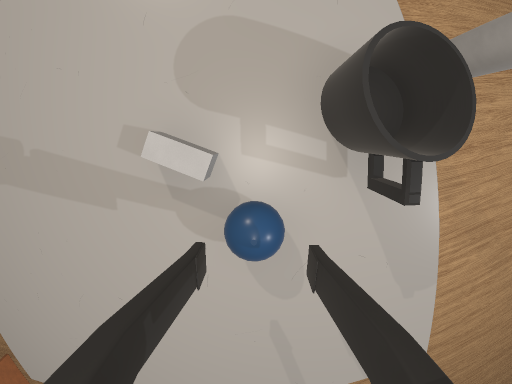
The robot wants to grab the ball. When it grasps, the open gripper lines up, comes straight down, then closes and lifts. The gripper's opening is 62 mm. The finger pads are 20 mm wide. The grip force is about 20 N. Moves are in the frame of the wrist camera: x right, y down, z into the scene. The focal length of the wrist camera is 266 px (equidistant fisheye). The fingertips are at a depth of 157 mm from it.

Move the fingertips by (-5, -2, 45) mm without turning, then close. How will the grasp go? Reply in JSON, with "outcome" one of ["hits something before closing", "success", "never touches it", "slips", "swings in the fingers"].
{"outcome": "success"}
